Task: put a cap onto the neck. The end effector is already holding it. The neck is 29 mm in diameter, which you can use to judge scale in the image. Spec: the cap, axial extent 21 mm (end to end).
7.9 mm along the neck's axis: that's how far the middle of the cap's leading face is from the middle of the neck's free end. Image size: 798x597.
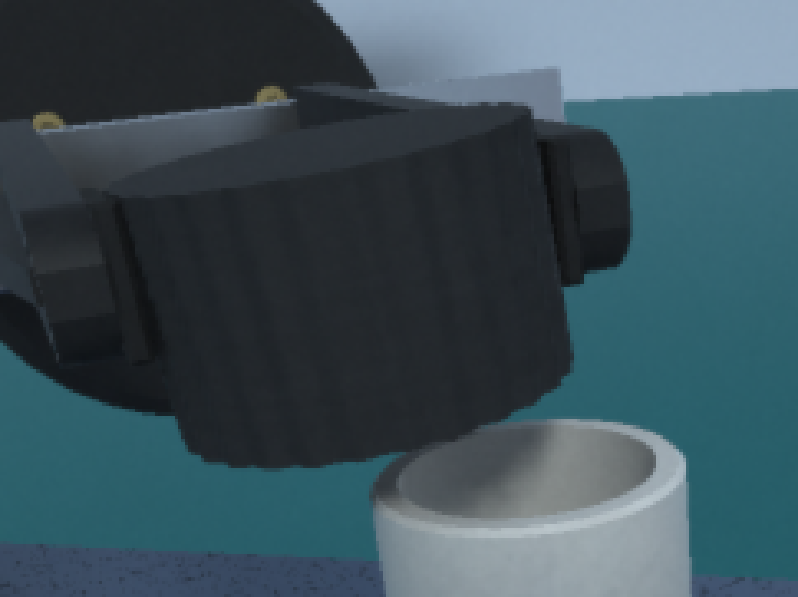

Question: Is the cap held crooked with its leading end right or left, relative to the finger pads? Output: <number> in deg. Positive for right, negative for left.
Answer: 4
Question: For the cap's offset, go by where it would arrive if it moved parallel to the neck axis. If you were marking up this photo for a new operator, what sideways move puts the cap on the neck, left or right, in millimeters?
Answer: Right, 12.3 mm
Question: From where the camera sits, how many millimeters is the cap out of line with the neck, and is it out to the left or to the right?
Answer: 12.3 mm, to the left
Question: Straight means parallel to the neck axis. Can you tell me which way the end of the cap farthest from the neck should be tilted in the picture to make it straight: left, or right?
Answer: Right
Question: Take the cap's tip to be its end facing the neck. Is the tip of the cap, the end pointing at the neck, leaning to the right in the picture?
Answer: Yes
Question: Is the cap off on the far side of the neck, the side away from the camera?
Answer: Yes
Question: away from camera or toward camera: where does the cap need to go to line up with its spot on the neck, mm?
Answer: toward camera, 2.3 mm
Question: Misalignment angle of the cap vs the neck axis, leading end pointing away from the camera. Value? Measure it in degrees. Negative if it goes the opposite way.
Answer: 0
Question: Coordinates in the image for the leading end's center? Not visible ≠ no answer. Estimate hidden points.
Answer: (380, 392)
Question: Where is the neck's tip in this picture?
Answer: (527, 468)
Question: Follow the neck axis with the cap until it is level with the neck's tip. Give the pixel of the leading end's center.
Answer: (393, 475)
